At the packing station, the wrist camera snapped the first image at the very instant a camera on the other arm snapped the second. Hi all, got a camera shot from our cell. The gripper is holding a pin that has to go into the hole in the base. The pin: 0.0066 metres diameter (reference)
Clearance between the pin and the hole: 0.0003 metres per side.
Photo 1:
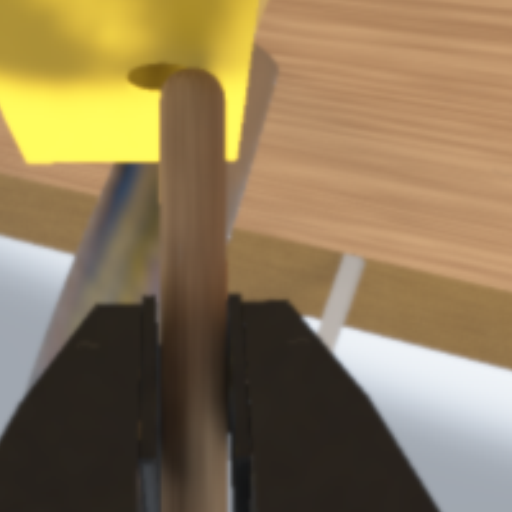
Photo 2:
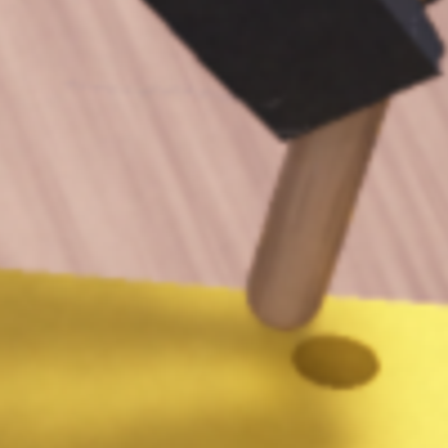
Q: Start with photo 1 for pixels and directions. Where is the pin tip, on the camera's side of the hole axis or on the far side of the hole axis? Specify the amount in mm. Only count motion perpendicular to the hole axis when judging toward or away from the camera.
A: Camera's side, 5.1 mm
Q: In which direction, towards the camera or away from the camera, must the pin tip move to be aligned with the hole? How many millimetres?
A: Away, 5.1 mm
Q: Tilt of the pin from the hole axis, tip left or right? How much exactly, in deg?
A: Right, 1°
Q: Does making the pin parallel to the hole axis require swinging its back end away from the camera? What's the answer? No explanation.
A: No
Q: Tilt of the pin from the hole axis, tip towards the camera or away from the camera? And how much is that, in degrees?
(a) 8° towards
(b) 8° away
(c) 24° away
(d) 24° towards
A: a
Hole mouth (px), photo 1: (162, 77)
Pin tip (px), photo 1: (192, 69)
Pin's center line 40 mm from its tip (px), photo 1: (194, 477)
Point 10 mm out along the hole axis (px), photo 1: (163, 171)
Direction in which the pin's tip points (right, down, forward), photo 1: [0.00, -1.00, -0.01]
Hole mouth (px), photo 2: (336, 361)
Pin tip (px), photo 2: (276, 321)
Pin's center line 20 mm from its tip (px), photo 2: (338, 122)
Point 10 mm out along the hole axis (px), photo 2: (351, 262)
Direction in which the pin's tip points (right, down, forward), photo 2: [-0.17, 0.71, 0.68]
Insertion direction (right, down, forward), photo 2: [-0.03, 0.74, 0.68]
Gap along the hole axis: 1.3 mm
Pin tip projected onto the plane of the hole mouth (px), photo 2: (274, 333)
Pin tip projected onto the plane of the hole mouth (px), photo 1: (192, 56)
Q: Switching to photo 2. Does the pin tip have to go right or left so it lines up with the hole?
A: Right
